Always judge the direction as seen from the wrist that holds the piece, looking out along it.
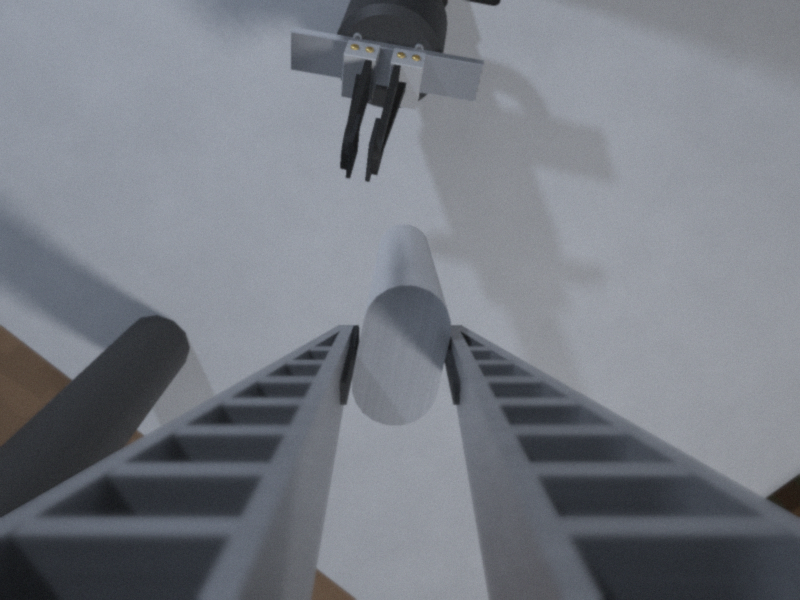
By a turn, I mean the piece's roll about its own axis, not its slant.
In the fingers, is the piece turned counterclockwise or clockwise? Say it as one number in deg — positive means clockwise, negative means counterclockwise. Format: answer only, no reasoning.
11
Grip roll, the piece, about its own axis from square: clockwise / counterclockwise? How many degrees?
Clockwise, 11 degrees
